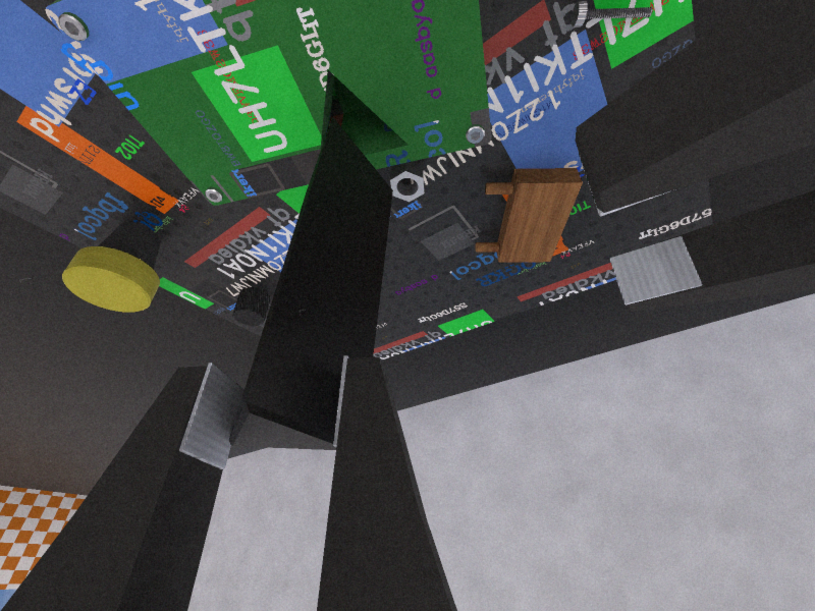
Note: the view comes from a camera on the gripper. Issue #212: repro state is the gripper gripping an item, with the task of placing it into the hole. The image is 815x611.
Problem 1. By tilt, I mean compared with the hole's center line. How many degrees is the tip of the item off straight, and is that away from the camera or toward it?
2°, toward the camera

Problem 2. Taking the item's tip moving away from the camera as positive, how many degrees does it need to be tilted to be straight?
2°

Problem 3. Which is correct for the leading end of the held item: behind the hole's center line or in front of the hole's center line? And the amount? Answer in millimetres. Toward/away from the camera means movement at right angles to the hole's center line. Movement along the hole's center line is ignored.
Behind, 7 mm

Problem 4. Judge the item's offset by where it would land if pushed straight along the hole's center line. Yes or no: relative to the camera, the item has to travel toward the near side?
Yes

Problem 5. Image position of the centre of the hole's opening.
(352, 130)

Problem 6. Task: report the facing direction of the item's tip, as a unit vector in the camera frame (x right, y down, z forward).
[0.05, -0.83, 0.56]

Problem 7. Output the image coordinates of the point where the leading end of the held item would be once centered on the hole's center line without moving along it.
(349, 149)

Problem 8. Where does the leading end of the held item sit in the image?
(345, 166)

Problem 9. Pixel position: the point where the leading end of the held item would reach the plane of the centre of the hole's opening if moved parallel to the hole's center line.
(348, 147)

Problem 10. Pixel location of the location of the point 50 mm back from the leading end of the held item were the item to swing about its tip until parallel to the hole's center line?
(326, 278)

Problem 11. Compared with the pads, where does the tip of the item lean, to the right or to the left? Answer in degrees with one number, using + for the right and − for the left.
3

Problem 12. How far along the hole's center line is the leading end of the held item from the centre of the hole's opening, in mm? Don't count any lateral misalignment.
11 mm

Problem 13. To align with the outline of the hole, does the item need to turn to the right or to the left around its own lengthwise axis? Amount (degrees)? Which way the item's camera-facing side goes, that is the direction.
Left, 12°

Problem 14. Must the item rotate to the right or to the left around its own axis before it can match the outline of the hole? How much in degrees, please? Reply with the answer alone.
Left, 12°

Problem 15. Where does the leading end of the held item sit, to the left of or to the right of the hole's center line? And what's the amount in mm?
0 mm

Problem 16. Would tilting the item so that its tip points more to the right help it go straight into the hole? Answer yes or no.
no

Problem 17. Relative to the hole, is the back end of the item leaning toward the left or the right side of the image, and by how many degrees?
Toward the left side, 2 degrees
